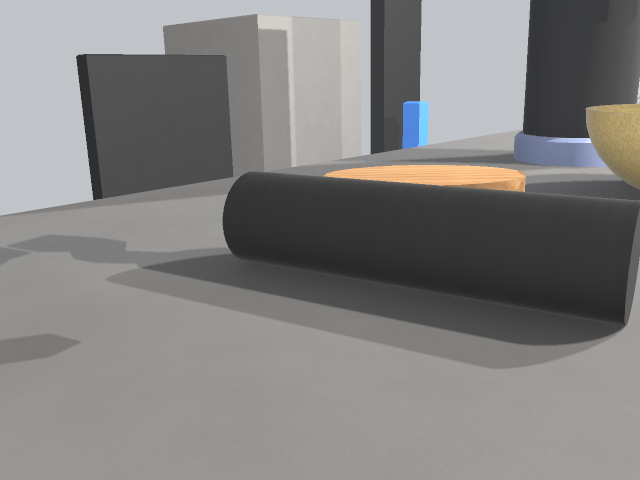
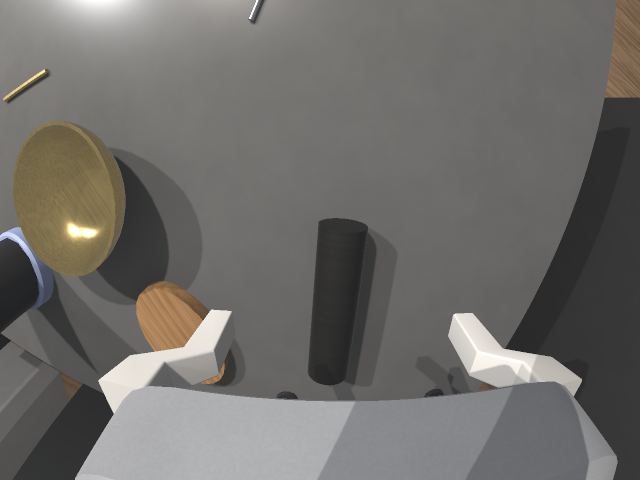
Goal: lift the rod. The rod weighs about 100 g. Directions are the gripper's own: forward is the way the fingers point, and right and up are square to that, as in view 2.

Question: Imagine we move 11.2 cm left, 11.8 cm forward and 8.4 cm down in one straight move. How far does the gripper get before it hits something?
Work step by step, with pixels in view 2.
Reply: Path of the gripper's tip: [344, 327] to [203, 324]
Height above the table: 11.8 cm to 0.0 cm
After 16.2 cm, a finger hits the oval block at [155, 325].
Answer: About 16.2 cm

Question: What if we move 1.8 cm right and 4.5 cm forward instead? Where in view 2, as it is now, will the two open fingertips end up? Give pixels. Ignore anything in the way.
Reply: [288, 278] and [452, 280]

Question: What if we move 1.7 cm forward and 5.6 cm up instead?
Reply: [235, 179] and [456, 186]
